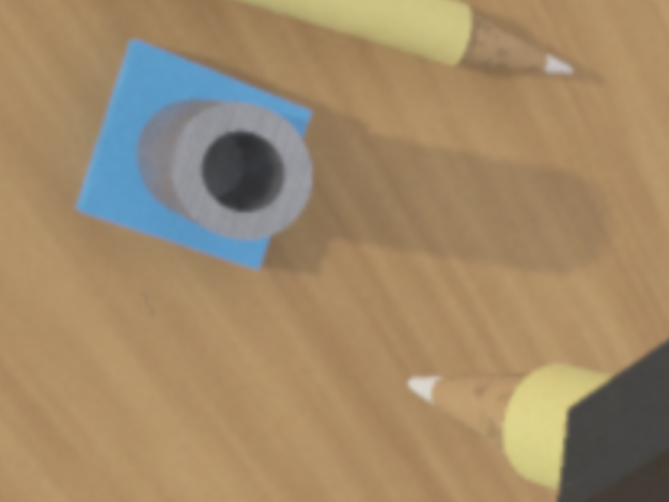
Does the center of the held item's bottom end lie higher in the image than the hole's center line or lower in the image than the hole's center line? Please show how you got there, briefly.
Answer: Leading end at [413, 383], hole at [243, 172]
Gap along the axis ≈ 83.0 mm
Pushed straight in, it lands at [250, 286]
Its miss has a component of 114.6 px toward the bottom of the picture
Scale that way ≈ 6.11 px/mm
Offset = 114.6 / 6.11 = 18.8 mm
Final answer: lower
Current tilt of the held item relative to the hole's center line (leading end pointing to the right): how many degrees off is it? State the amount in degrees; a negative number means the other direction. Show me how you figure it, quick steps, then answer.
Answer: Leading end at [413, 383]
20 mm back along its center line: [517, 413]
If it were straight, that would be at [477, 421]
The difference has a component of 42.9 px to the right
At about 9.16 px/mm, that's 42.9 / 9.16 = 4.7 mm
Its tail end leans asin(4.7 / 20) = 14° that way, so its leading end points to the left
Final answer: -14
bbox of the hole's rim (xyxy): [201, 130, 284, 212]
